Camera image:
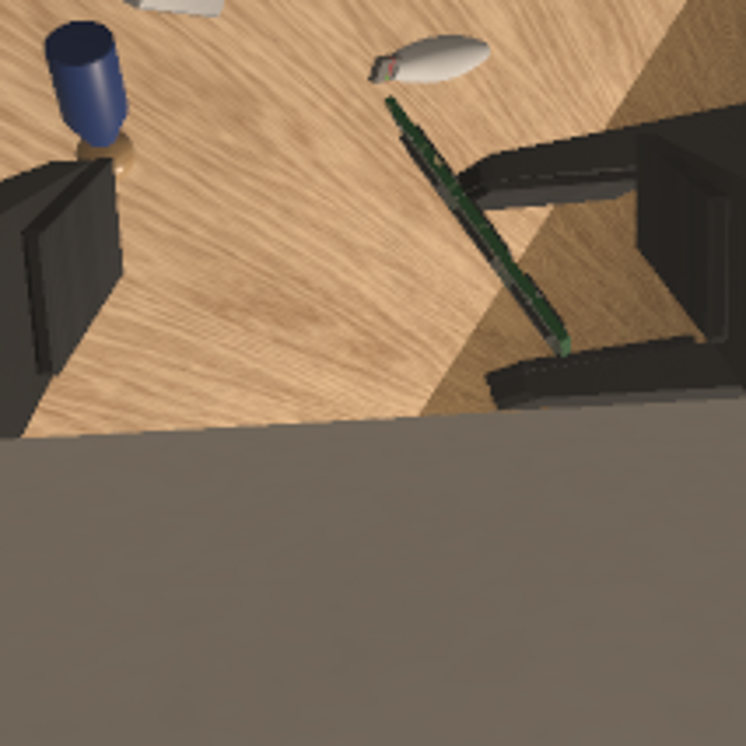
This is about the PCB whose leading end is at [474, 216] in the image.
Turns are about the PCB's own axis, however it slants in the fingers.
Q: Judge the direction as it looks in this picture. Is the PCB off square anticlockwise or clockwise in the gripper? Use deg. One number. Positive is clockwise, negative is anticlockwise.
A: -24
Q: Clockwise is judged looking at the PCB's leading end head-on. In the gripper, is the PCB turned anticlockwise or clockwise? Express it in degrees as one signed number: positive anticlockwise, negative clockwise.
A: 24
